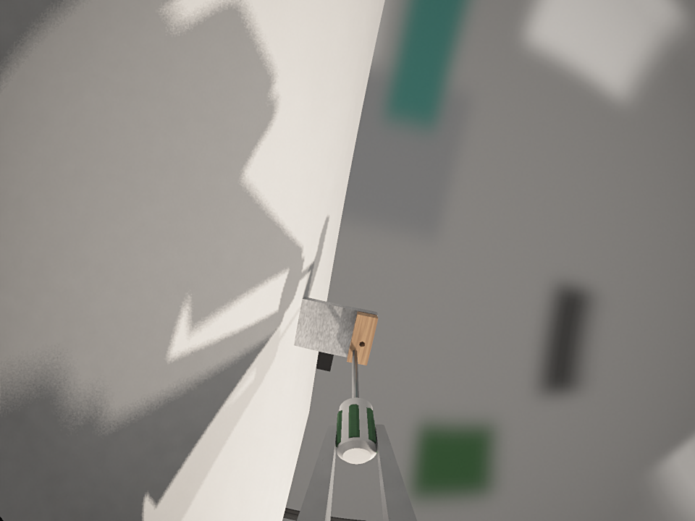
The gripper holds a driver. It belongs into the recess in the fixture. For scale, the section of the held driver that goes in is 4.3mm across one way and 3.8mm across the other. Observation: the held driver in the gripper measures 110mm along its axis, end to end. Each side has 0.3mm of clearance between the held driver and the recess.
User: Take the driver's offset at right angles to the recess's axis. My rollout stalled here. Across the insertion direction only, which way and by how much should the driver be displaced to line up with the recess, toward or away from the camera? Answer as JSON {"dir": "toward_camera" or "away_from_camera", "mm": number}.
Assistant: {"dir": "toward_camera", "mm": 6.3}

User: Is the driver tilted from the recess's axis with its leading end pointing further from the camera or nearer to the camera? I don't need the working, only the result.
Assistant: Nearer

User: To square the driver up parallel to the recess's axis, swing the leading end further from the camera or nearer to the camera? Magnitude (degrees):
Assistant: 10° further

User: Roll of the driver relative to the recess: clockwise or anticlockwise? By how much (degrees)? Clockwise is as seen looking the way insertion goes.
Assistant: Hard to tell from this view: somewhere between 4° clockwise and 44° anticlockwise. A closer look or another angle would help.

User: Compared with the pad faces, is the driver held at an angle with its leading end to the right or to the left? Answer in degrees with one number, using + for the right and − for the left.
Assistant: -1
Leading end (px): (354, 351)
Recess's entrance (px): (362, 344)
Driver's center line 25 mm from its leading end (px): (355, 368)
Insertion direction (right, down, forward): [0.01, 0.00, 1.00]
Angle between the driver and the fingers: 10°
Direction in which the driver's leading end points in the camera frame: [0.00, -0.17, 0.99]

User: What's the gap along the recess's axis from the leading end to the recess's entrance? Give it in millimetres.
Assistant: Unclear from this far: probably 0 to 14 mm. A closer look would help.
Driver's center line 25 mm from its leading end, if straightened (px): (354, 363)
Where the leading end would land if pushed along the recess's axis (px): (354, 351)
